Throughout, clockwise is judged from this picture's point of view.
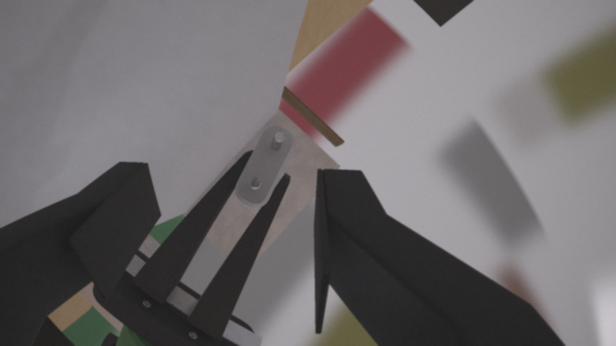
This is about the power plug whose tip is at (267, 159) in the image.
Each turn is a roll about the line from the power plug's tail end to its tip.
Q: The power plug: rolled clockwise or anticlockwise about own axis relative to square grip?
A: anticlockwise
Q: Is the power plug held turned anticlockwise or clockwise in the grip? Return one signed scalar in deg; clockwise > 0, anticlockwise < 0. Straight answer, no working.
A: -7.7
